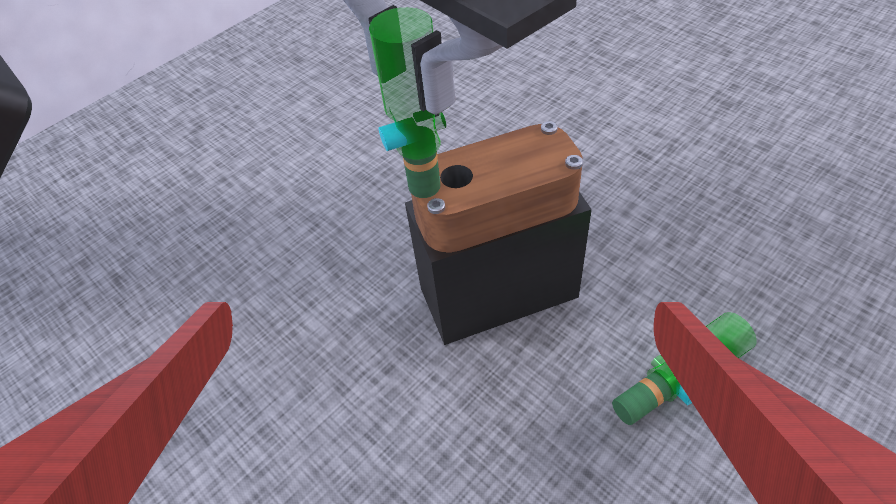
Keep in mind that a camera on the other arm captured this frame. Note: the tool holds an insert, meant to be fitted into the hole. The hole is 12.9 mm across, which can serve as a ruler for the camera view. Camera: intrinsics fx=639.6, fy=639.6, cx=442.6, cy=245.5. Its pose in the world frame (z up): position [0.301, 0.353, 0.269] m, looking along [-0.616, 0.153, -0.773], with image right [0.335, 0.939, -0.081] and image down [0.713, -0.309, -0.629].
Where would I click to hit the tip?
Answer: (424, 186)
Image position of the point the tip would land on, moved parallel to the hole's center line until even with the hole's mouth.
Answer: (426, 196)
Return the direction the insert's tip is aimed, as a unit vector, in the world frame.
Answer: [0.00, 0.00, -1.00]
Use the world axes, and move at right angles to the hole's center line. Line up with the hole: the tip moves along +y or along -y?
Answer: +y
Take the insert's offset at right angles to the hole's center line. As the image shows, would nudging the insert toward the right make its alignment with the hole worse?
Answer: No
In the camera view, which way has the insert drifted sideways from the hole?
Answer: To the left
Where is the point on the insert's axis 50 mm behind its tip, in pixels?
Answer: (408, 76)
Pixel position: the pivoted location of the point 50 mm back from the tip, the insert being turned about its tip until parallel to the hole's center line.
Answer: (408, 76)
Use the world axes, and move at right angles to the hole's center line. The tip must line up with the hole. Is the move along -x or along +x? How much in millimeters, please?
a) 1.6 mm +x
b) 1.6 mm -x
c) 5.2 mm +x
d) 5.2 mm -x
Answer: d
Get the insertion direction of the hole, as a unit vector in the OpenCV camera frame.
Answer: [0.08, 0.63, 0.77]
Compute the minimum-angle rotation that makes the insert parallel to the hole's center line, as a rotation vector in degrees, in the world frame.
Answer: [0, 0, 0]
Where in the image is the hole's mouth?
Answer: (456, 176)
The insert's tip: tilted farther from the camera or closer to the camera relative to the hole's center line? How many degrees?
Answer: 0°
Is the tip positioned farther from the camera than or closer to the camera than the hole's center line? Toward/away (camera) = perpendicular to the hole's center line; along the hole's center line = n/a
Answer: Closer
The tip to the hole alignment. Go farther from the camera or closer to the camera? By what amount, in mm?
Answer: Farther, 8.7 mm
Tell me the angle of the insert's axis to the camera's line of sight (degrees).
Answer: 45°
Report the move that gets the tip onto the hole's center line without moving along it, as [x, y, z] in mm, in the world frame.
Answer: [-5.2, 14.4, 0.0]
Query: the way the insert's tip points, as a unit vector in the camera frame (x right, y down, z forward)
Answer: [0.08, 0.63, 0.77]
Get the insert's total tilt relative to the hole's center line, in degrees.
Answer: 0°
